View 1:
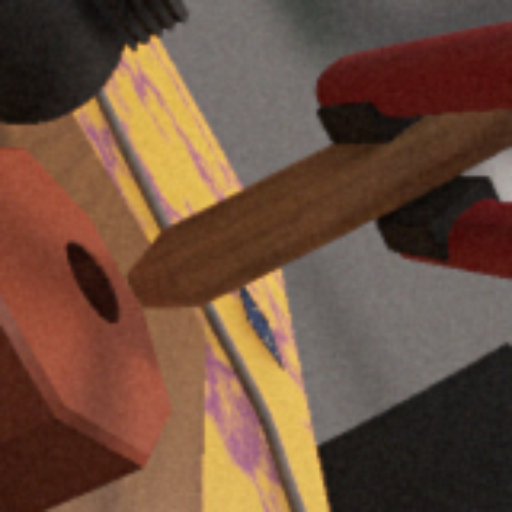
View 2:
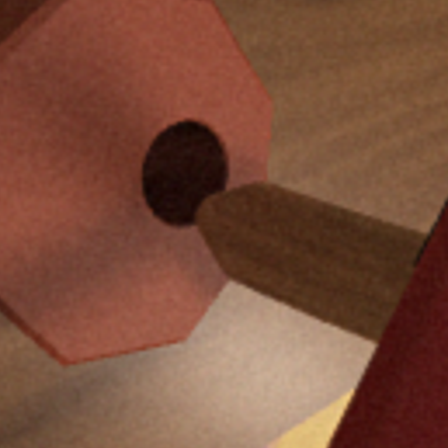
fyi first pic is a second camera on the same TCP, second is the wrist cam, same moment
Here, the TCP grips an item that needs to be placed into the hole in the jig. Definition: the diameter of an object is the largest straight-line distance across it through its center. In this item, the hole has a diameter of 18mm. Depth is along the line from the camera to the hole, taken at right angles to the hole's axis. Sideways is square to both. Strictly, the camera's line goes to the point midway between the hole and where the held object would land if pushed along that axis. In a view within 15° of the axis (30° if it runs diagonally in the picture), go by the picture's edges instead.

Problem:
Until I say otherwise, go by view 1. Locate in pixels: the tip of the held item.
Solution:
(136, 290)
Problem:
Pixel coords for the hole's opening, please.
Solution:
(93, 280)
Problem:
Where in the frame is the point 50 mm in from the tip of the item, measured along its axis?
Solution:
(364, 176)
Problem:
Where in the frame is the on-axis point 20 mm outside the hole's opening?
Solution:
(180, 232)
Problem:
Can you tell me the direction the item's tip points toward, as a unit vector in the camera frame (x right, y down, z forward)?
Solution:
[-0.89, 0.45, -0.04]
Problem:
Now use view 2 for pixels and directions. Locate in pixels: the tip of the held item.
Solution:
(213, 215)
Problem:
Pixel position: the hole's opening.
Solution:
(186, 173)
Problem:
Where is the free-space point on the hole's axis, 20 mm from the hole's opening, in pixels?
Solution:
(262, 200)
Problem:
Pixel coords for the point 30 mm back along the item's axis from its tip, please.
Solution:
(350, 270)
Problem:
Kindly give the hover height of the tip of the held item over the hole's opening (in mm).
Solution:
6 mm
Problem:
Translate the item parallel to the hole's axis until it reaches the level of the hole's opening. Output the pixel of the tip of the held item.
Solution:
(191, 207)
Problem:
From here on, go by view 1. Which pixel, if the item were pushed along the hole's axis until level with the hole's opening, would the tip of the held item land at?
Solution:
(110, 304)
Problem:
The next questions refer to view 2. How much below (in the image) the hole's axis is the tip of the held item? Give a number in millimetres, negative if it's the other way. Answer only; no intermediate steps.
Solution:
5
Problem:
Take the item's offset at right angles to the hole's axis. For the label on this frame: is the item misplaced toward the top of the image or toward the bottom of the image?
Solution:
Bottom
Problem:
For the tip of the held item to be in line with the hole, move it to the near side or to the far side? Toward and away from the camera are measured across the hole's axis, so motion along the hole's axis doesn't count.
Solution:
Near side
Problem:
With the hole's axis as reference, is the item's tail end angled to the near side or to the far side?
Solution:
Far side
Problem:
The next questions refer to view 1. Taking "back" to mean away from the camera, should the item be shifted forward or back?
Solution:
forward
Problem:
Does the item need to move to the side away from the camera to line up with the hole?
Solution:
No
